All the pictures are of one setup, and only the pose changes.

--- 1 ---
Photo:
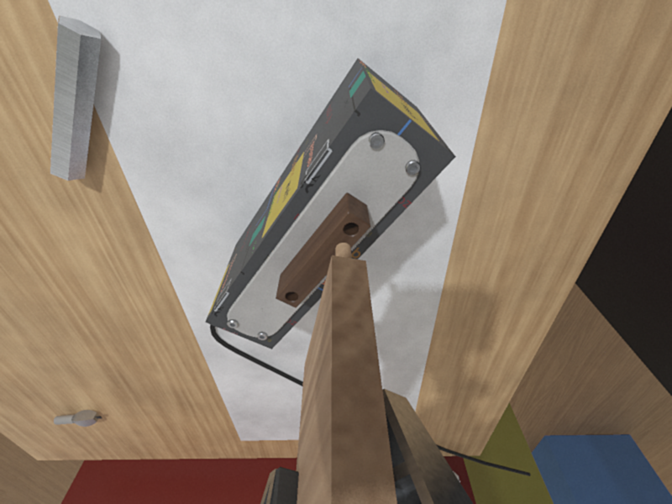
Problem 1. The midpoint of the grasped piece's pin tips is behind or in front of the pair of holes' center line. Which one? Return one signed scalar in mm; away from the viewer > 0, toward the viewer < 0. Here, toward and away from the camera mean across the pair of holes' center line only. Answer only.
3.8

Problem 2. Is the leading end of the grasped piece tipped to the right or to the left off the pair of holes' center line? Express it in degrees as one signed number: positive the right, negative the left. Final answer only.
0

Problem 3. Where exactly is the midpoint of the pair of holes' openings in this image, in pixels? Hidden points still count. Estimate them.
(319, 265)

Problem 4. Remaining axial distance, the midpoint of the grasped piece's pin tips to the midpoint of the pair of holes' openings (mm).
10.3 mm

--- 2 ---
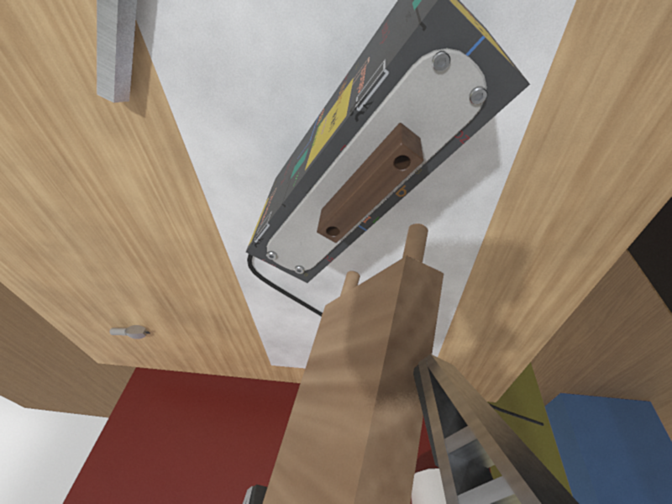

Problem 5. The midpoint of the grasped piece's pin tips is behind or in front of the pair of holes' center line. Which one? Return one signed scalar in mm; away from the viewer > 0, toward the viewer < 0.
-0.7

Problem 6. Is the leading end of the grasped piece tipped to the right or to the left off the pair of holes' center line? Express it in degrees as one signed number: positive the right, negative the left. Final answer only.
11

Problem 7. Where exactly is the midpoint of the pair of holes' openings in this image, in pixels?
(363, 201)

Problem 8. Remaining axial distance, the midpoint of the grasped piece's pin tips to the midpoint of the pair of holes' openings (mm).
28.1 mm

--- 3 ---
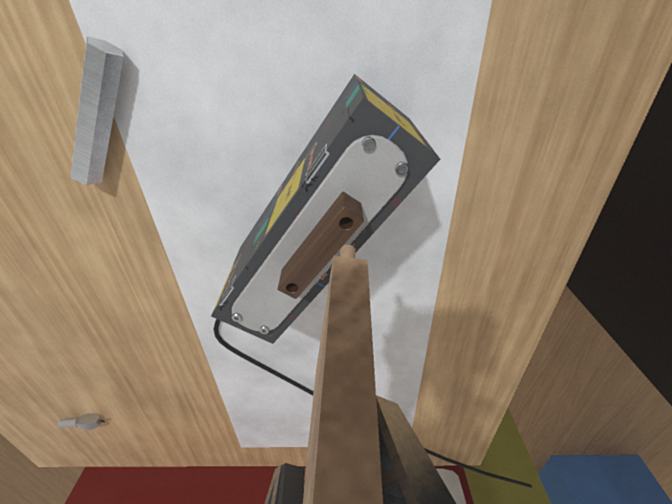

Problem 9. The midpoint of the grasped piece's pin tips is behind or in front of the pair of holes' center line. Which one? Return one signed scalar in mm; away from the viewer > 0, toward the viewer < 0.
1.2

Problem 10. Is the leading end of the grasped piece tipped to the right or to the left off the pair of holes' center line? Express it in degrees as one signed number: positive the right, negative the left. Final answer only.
2

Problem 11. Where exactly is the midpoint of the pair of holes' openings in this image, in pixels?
(317, 258)

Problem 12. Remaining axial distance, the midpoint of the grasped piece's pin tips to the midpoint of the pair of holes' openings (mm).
21.7 mm

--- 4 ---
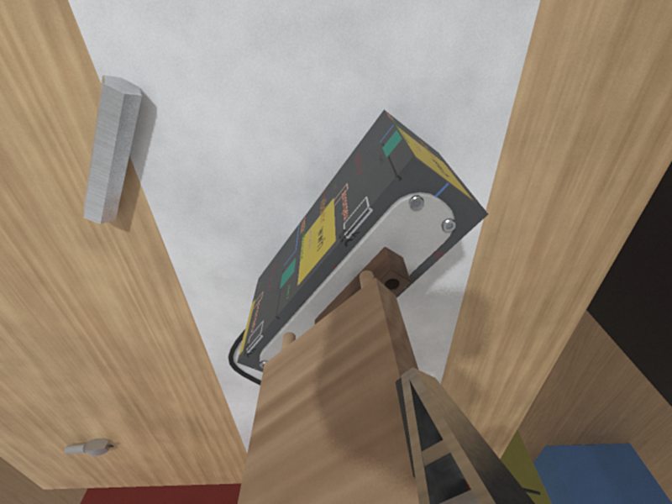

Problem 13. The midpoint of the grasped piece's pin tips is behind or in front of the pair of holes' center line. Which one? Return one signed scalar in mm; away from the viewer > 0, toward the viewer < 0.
-9.3

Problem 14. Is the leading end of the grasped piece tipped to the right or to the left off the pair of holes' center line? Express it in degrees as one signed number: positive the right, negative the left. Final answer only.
-1

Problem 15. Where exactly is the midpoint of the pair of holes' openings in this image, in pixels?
(358, 316)

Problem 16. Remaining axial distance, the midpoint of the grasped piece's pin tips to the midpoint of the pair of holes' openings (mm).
3.0 mm

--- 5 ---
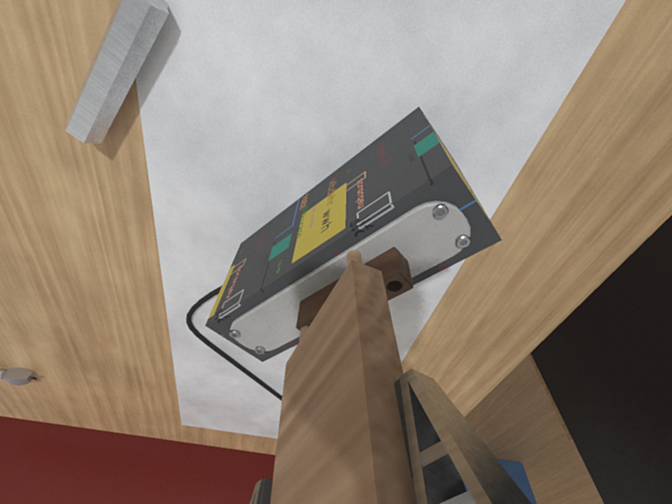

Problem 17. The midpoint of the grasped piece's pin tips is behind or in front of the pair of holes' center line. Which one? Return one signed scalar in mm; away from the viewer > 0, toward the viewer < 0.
-9.7

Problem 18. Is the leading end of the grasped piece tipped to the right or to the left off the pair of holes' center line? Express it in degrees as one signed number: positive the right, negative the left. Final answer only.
-4

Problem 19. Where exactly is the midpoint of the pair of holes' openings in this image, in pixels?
(350, 309)

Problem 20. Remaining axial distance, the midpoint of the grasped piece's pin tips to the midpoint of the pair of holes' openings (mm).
2.0 mm

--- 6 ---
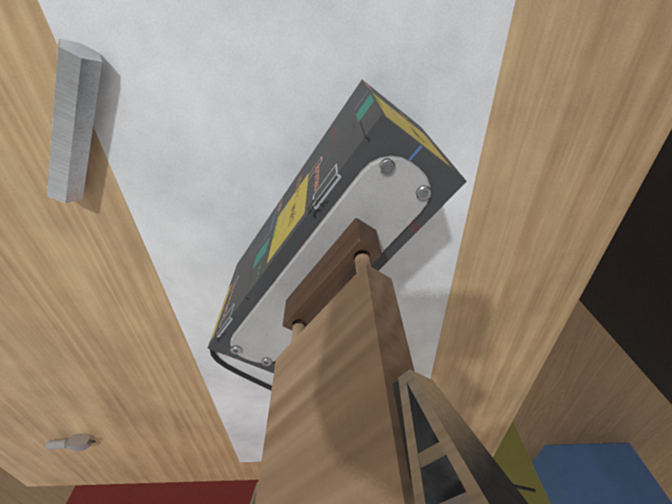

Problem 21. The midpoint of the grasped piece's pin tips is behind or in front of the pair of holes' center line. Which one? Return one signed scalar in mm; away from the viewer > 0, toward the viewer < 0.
0.0

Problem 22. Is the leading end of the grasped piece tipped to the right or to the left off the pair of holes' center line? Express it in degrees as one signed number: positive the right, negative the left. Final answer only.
0

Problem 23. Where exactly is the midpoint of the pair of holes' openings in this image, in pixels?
(328, 293)

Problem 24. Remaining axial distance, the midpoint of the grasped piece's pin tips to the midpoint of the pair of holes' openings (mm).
1.1 mm

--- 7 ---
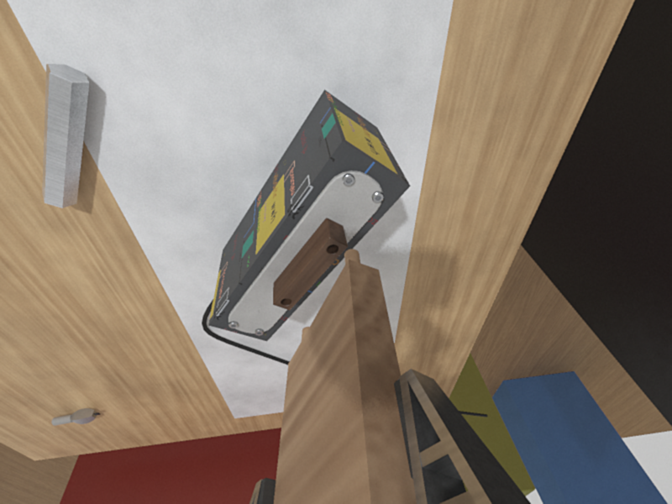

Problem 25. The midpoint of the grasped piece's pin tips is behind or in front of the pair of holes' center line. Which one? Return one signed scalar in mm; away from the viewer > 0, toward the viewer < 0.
-21.3

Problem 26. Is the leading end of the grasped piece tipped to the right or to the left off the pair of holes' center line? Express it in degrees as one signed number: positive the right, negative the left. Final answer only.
6

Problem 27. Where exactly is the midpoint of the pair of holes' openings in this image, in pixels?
(308, 277)

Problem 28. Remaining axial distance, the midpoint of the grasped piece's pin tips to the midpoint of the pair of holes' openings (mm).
30.8 mm

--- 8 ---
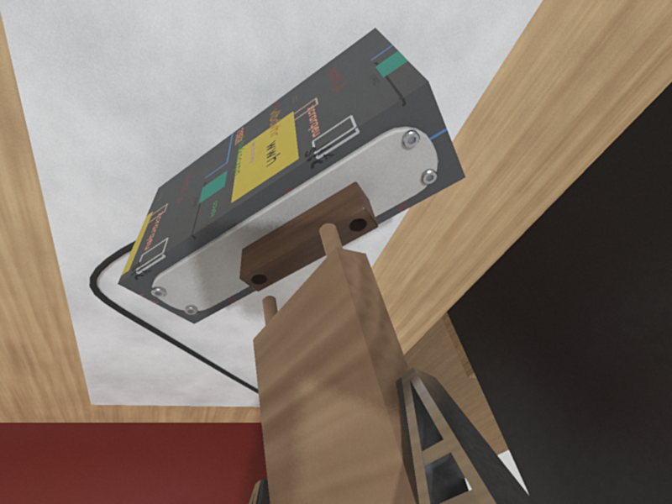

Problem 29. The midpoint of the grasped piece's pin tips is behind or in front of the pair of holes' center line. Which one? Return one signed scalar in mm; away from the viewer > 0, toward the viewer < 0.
1.3

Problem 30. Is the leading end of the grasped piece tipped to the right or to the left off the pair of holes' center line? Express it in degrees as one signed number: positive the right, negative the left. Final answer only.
-6

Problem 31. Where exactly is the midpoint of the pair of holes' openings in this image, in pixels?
(306, 254)

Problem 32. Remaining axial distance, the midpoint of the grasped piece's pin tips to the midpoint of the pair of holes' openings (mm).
4.3 mm
